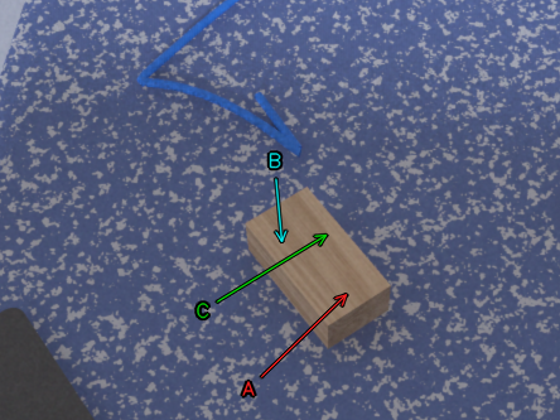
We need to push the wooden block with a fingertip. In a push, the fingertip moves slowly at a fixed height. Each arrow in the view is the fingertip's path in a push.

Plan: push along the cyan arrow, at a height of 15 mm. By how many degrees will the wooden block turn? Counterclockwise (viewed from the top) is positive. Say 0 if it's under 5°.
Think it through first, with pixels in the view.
The push goes from (276, 178) to (281, 241).
In the view, it goes mostly down.
The center of mass is at (317, 266).
The push's line passes left of the center of mass.
Pushing down, left of the center of mass, turns it counterclockwise.
Answer: 7
